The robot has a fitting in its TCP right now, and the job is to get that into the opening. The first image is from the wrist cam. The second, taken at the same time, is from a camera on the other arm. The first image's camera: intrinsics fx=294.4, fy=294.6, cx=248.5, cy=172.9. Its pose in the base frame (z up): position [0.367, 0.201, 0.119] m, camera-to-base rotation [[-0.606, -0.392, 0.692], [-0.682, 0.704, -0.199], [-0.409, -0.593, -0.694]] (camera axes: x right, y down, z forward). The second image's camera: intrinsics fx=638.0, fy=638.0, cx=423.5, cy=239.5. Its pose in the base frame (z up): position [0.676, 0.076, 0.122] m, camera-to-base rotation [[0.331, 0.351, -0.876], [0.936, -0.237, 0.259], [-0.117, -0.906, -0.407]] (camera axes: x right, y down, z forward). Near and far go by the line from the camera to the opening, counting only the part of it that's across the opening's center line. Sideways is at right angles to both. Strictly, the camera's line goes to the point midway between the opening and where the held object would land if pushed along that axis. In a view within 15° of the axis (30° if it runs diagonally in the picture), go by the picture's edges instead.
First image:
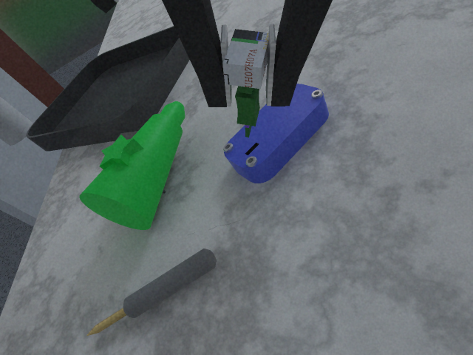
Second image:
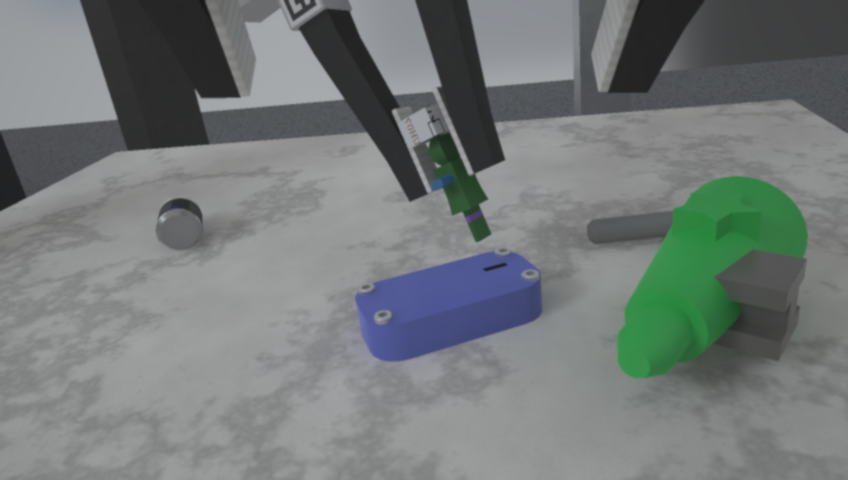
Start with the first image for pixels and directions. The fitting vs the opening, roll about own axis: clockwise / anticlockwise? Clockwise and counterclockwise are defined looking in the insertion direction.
Anticlockwise
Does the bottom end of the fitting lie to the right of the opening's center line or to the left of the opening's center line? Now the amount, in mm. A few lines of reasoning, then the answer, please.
Leading end at [248, 131], opening at [252, 148]
Gap along the axis ≈ 11.7 mm
Pushed straight in, it lands at [257, 146]
Its miss has a component of 6.0 px to the right
Scale that way ≈ 1.83 px/mm
Offset = 6.0 / 1.83 = 3.3 mm
Answer: Right, 3.3 mm
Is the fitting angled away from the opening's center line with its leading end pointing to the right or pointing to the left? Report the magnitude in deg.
Left, 18 degrees
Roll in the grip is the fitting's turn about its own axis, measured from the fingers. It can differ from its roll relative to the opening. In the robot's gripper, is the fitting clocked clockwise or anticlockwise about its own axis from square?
Clockwise
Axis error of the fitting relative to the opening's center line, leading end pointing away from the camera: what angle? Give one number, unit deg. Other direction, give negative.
19
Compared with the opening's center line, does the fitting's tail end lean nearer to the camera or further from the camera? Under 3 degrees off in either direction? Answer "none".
Nearer
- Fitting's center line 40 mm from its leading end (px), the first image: [247, 68]
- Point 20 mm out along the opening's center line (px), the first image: [236, 122]
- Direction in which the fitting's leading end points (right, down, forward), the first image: [0.01, 0.50, 0.86]
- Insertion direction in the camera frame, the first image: [0.41, 0.59, 0.69]
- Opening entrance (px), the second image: [495, 267]
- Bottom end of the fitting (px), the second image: [483, 238]
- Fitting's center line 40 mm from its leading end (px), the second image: [439, 135]
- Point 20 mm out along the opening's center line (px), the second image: [491, 216]
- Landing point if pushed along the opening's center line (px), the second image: [486, 267]
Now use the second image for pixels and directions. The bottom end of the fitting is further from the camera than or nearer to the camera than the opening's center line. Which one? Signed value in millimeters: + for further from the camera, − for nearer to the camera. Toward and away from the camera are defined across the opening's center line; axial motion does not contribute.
0.3
